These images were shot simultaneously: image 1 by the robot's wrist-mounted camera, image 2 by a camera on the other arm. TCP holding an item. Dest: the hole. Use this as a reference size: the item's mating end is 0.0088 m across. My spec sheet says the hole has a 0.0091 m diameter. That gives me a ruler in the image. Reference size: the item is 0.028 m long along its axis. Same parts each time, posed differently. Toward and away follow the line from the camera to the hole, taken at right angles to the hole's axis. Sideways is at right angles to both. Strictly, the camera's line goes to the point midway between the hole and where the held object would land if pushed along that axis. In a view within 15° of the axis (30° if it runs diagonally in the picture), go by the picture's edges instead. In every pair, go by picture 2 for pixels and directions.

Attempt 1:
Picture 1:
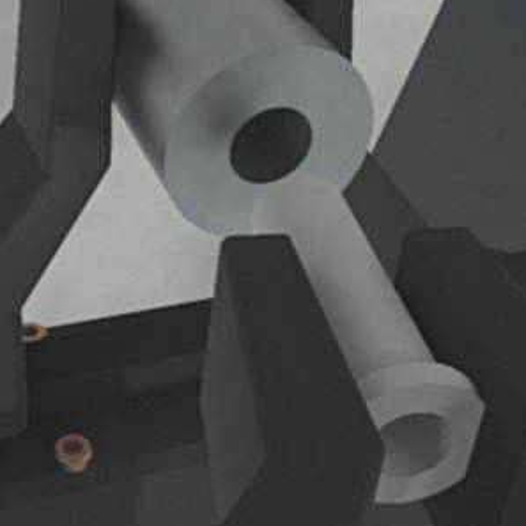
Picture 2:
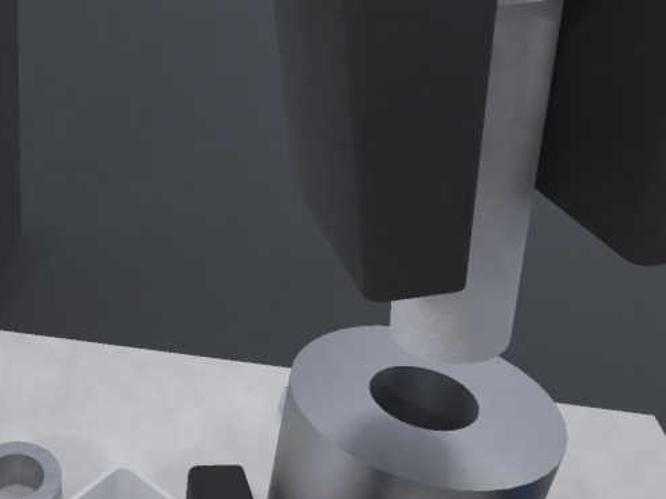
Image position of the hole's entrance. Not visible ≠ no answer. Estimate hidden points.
(423, 396)

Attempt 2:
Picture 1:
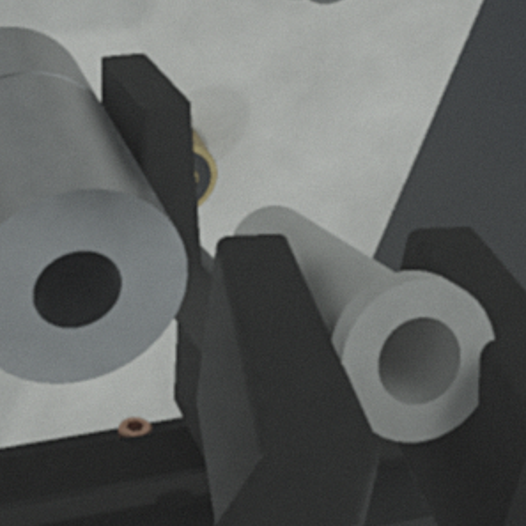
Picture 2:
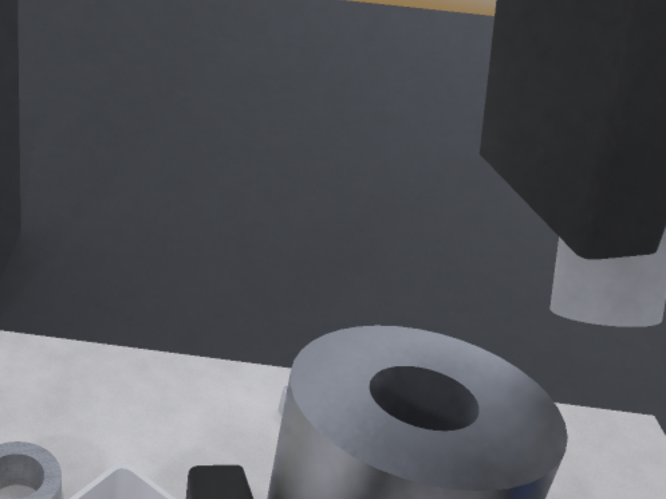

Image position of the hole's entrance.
(423, 396)

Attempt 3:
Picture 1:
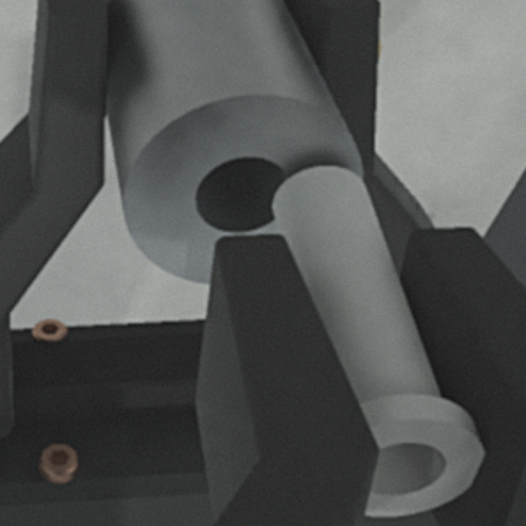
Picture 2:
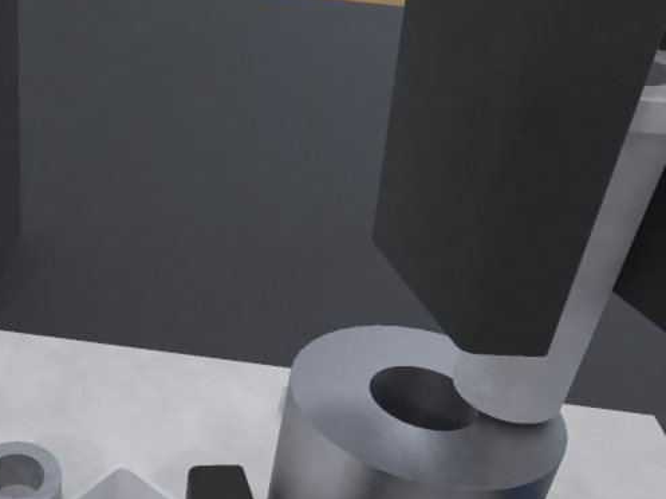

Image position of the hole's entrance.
(423, 396)

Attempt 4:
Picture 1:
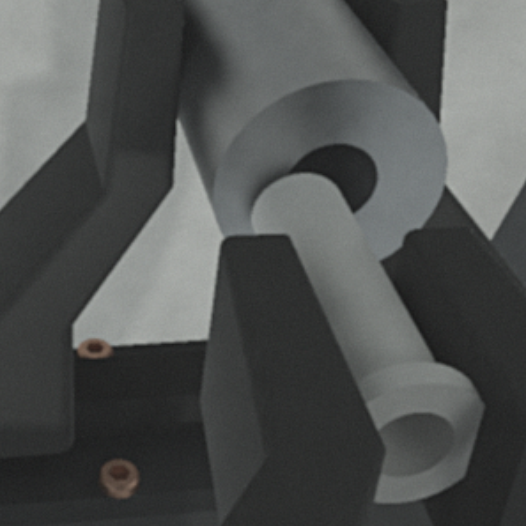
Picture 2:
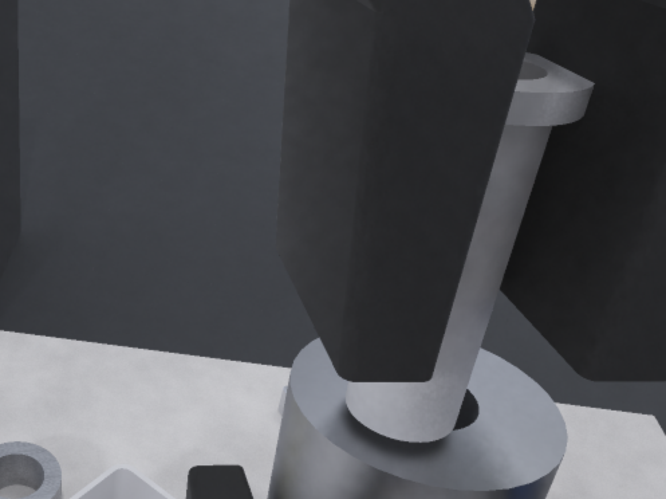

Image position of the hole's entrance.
(423, 396)

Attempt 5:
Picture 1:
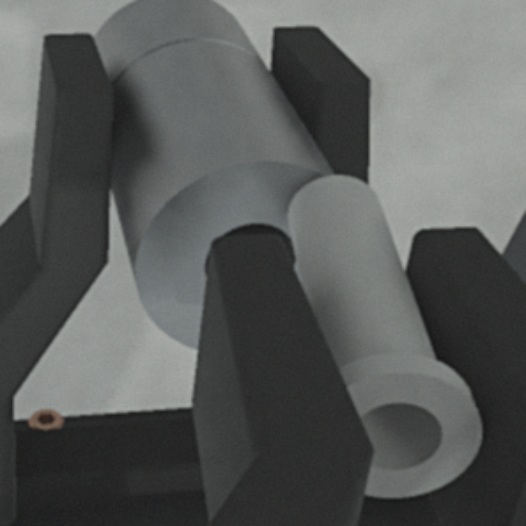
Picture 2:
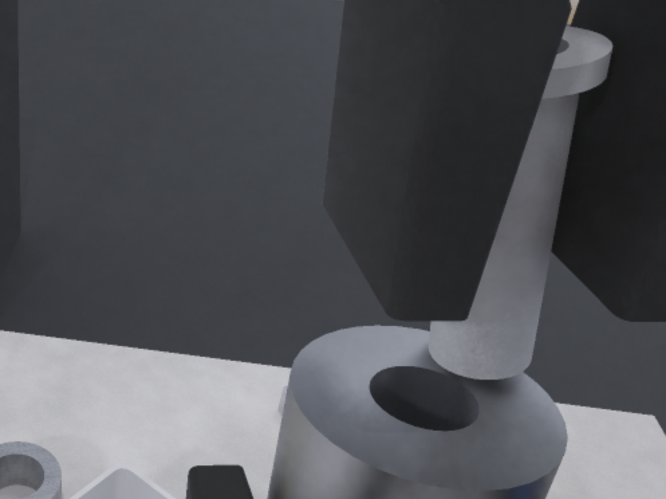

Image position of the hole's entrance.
(423, 396)
